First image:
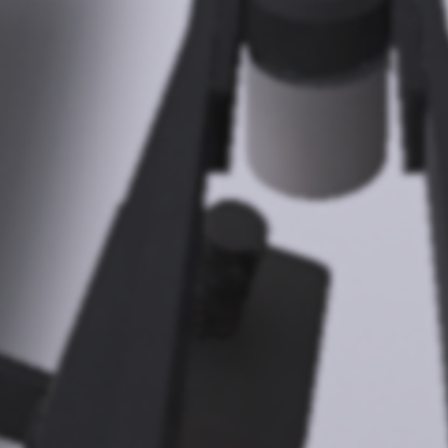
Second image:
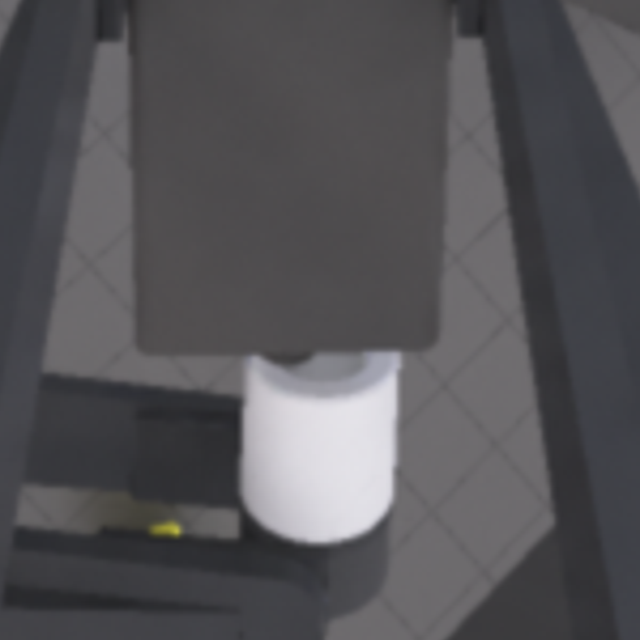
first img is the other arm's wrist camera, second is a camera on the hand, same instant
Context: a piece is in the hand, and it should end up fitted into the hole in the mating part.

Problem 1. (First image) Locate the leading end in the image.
(237, 222)
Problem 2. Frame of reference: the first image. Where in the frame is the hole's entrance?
(317, 152)
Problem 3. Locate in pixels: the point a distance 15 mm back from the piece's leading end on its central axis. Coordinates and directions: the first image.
(201, 326)
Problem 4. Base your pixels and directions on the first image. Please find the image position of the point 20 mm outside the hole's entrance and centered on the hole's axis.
(315, 297)
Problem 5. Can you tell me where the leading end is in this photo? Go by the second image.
(288, 334)
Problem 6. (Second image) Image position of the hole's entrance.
(322, 350)
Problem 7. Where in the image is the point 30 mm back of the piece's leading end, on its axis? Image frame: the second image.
(290, 89)
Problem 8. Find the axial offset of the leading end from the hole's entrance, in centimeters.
0.69 cm
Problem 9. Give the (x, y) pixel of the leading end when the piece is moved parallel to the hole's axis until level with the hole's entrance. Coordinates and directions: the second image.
(285, 402)
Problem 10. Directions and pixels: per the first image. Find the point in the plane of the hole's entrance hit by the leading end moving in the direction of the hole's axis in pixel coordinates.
(237, 170)
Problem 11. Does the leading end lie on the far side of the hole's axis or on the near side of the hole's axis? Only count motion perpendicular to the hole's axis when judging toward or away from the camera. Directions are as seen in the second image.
near side
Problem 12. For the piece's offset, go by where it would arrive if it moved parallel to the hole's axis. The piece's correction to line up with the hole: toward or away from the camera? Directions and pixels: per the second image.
Away
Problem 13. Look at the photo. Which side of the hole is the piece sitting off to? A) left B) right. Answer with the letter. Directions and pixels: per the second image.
A
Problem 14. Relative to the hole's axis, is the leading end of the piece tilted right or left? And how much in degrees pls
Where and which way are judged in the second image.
right, 1°
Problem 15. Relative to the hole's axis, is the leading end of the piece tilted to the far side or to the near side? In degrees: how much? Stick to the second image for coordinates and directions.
far side, 16°
